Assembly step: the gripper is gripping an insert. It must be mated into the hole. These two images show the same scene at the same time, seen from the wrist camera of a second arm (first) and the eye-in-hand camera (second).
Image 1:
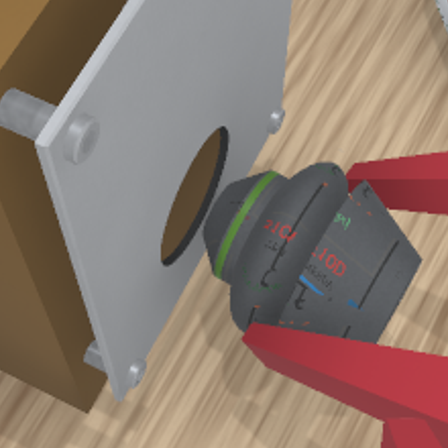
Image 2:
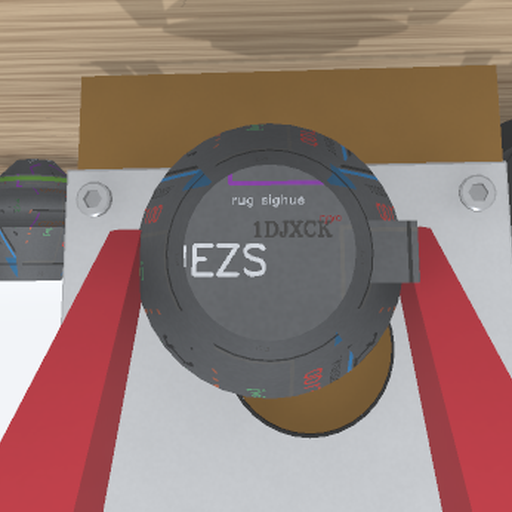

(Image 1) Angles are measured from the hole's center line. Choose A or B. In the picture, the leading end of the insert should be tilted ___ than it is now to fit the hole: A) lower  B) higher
A
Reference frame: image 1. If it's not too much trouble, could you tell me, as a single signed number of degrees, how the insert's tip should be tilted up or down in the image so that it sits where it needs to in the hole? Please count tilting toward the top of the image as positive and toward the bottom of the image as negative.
-5°
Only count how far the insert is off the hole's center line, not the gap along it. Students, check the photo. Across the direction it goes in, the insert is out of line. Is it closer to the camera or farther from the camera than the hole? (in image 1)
Farther
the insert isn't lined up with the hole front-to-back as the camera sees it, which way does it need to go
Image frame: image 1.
forward, toward the camera
